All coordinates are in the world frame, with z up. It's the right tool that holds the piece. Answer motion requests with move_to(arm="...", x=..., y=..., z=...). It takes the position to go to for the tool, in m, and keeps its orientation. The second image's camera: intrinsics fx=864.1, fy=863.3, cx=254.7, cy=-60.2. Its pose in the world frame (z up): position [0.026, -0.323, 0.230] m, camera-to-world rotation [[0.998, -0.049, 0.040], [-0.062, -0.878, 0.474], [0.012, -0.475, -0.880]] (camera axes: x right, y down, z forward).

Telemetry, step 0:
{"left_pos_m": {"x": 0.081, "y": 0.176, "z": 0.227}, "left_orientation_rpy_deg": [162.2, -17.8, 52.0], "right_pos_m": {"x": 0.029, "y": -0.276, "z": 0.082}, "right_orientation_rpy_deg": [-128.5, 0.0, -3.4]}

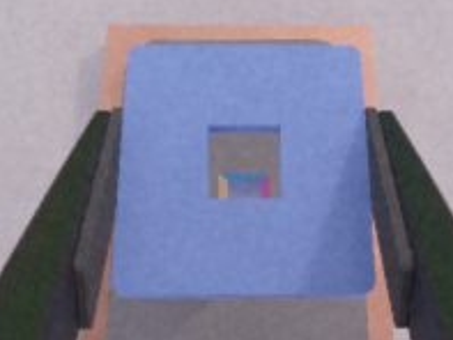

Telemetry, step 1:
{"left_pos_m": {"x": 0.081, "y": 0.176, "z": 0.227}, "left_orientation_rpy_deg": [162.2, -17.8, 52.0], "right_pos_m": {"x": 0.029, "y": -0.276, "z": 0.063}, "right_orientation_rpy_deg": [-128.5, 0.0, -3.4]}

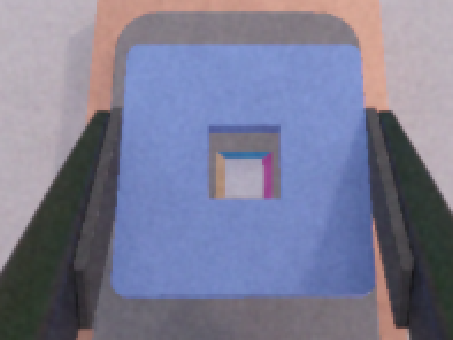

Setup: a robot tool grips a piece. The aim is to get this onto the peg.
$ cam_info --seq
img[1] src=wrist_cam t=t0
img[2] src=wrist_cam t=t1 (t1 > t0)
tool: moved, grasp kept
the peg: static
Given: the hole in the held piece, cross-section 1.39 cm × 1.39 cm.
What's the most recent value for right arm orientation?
[-128.5, 0.0, -3.4]
